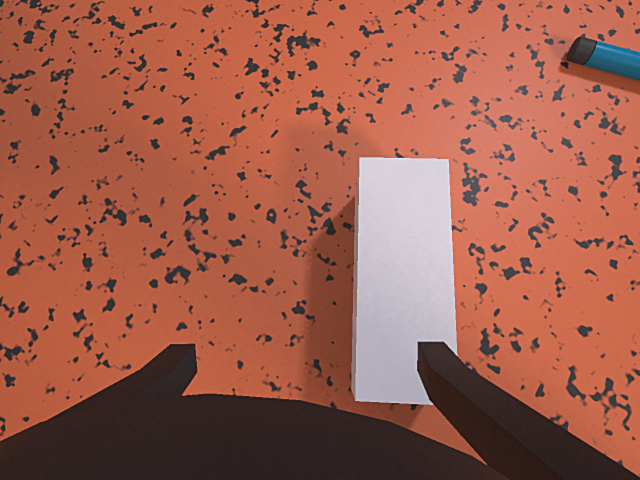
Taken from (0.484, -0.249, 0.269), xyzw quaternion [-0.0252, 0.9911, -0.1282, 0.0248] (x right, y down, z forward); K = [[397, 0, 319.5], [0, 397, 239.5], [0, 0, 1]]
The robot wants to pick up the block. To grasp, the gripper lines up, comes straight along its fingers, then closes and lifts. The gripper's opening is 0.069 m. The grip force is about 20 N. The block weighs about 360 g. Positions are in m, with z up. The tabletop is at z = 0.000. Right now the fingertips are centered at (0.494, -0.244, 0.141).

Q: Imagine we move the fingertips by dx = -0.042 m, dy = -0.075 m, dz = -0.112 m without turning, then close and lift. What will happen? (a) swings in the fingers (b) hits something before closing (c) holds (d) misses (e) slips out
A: c
